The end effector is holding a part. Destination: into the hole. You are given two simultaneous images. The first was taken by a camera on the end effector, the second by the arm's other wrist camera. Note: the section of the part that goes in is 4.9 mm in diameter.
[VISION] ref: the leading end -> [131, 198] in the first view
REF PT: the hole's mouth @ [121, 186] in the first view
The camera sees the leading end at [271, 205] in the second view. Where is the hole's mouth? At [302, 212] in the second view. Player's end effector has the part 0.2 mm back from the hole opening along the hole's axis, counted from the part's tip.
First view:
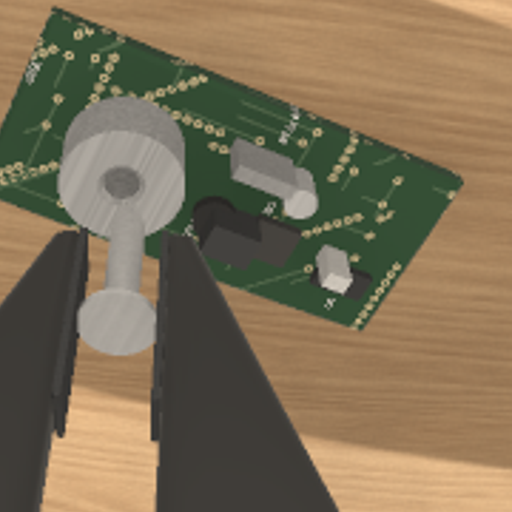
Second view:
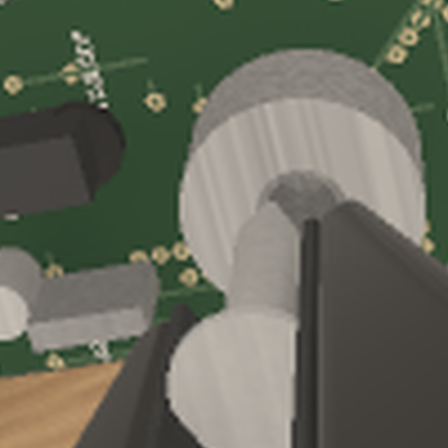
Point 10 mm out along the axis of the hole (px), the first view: [118, 223]
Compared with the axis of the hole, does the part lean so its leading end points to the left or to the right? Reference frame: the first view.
Right
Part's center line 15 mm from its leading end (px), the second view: [263, 289]
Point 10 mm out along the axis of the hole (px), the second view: [298, 271]
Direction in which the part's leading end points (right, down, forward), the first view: [0.02, -0.45, 0.89]
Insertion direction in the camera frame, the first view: [-0.01, -0.43, 0.90]
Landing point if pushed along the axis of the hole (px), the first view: [131, 197]
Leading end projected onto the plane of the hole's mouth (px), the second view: [271, 204]
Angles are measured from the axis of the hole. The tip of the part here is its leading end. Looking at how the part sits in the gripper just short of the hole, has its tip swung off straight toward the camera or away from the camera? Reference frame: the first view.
Its tip has swung 2° toward the camera.
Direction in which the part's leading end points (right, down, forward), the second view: [0.00, -0.19, 0.98]
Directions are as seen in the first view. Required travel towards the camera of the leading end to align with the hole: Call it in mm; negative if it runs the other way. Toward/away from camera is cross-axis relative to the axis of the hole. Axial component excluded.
1.9
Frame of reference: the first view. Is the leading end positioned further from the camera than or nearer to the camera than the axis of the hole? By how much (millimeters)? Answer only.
1.9 mm further
